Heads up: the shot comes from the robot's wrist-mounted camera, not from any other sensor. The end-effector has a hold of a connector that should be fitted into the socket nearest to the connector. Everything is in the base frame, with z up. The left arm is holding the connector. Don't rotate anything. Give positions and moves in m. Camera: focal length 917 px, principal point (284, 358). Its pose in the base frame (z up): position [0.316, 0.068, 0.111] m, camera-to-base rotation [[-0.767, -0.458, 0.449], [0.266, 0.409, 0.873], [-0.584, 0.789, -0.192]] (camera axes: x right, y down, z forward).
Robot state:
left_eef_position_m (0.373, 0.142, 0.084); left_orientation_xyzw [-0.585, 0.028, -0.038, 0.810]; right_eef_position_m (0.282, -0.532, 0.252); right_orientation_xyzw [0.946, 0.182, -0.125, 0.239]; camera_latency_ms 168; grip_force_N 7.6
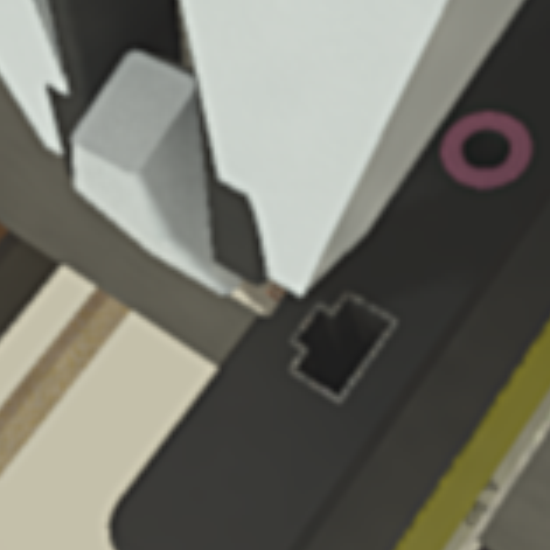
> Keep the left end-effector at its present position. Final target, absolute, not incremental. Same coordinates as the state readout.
(0.373, 0.142, 0.084)
